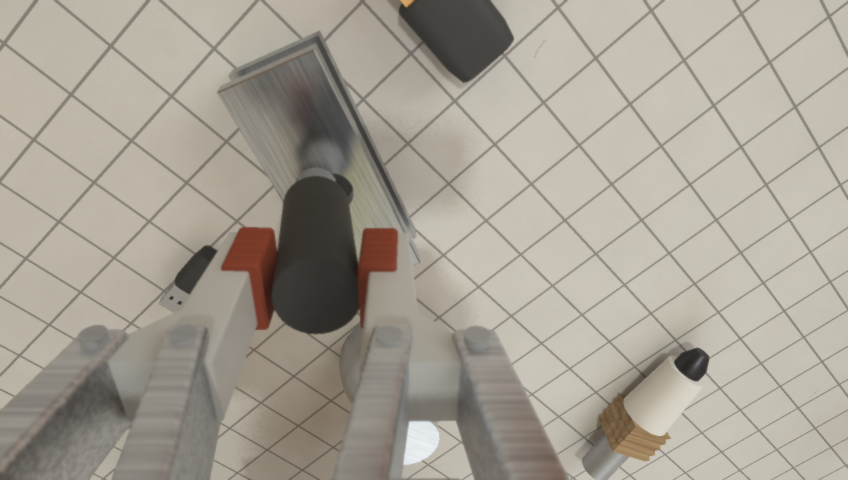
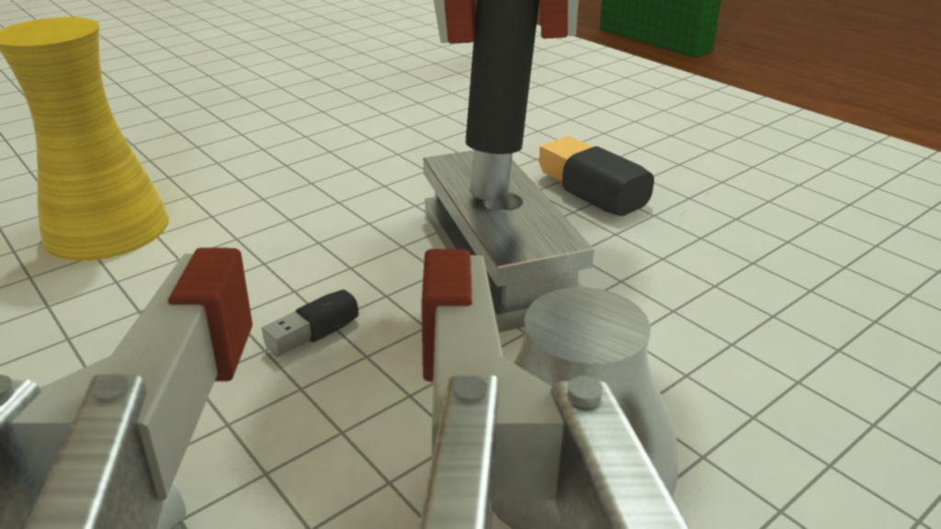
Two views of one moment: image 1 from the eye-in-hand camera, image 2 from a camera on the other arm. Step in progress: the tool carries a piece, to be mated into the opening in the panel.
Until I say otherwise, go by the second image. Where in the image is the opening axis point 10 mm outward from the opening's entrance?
[503, 174]
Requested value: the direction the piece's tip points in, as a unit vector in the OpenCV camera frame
[-0.08, 0.88, 0.46]
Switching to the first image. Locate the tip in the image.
[316, 186]
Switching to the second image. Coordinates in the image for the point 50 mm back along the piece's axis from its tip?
[503, 43]
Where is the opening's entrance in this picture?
[502, 201]
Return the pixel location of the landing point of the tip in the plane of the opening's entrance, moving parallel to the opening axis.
[488, 196]
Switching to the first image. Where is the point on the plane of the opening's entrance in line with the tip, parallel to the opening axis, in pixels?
[316, 184]
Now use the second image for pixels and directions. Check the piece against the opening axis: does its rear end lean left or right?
Right
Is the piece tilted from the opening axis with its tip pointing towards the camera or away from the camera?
Towards
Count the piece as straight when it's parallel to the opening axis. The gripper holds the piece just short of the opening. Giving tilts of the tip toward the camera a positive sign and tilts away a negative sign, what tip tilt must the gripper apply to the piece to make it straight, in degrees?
-6°
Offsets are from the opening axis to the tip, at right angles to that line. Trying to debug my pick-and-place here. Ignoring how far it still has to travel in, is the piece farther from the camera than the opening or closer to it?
Farther
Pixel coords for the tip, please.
[488, 193]
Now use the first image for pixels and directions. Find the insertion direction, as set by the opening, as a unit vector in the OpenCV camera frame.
[-0.09, -0.51, 0.85]
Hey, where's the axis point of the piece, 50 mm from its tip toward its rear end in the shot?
[317, 257]
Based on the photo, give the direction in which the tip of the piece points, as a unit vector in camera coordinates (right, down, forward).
[-0.17, -0.42, 0.89]
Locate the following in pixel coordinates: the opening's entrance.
[332, 192]
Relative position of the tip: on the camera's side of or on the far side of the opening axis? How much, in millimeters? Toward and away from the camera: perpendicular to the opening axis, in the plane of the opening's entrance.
Camera's side, 2.0 mm
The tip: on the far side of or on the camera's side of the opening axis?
Camera's side
